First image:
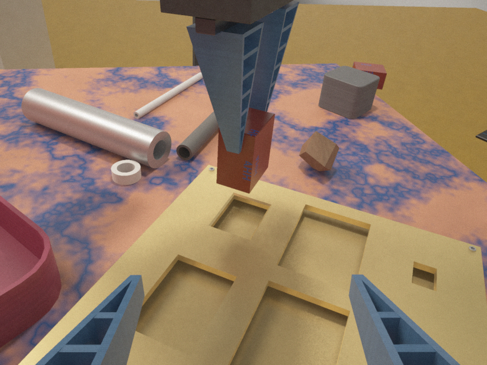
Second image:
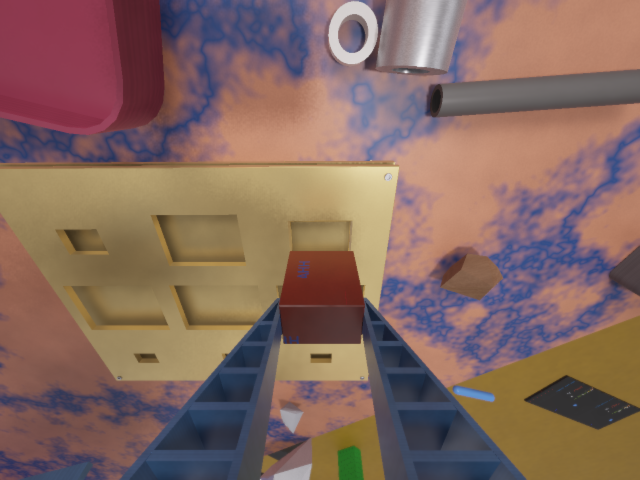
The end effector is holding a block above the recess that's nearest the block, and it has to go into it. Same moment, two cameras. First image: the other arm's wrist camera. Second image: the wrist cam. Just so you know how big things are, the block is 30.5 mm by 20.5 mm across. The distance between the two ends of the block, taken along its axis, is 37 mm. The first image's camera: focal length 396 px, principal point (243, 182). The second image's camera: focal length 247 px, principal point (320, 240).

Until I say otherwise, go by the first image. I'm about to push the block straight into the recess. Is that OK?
Yes. It's lined up and straight, so slide it straight in.

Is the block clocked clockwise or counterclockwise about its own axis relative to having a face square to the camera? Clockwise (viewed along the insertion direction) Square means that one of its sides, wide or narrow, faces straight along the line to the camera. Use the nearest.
Clockwise
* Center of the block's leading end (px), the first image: (243, 175)
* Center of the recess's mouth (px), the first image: (241, 214)
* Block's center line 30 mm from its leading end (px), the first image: (247, 130)
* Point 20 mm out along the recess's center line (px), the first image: (243, 189)
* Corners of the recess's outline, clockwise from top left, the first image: (234, 193), (269, 205), (249, 238), (210, 225)
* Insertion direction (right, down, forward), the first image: [-0.07, 0.81, 0.58]
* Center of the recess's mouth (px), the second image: (320, 241)
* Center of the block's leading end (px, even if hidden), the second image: (321, 267)
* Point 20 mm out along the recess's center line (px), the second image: (320, 259)
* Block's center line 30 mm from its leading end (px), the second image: (321, 312)
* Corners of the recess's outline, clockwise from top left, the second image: (289, 222), (350, 222), (348, 258), (292, 259)
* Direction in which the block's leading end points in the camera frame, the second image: [0.00, -0.49, 0.87]
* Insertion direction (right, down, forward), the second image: [0.00, -0.49, 0.87]
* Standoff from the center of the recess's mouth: 29.3 mm
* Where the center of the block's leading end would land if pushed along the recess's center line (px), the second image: (321, 239)
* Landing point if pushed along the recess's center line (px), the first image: (239, 213)
